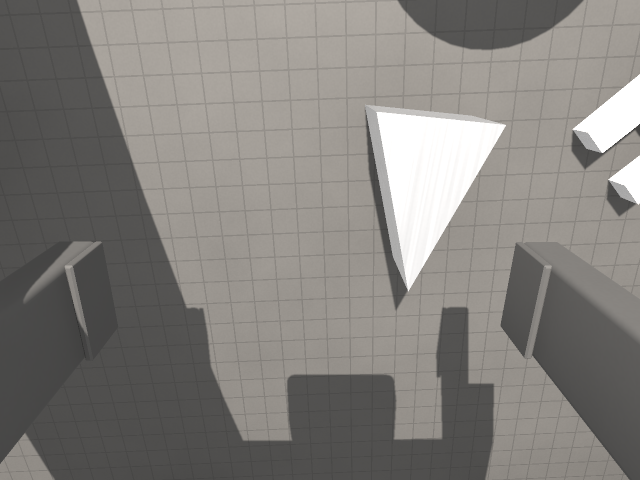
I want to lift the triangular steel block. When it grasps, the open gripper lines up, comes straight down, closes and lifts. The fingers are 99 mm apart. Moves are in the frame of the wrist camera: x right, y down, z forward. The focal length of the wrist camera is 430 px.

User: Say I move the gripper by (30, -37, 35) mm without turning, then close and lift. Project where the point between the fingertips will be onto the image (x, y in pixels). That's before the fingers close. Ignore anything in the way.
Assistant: (404, 162)

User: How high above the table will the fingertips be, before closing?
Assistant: 20 mm

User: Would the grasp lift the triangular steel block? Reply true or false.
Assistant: true

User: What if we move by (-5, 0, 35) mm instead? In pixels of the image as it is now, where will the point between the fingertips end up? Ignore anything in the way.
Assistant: (298, 274)
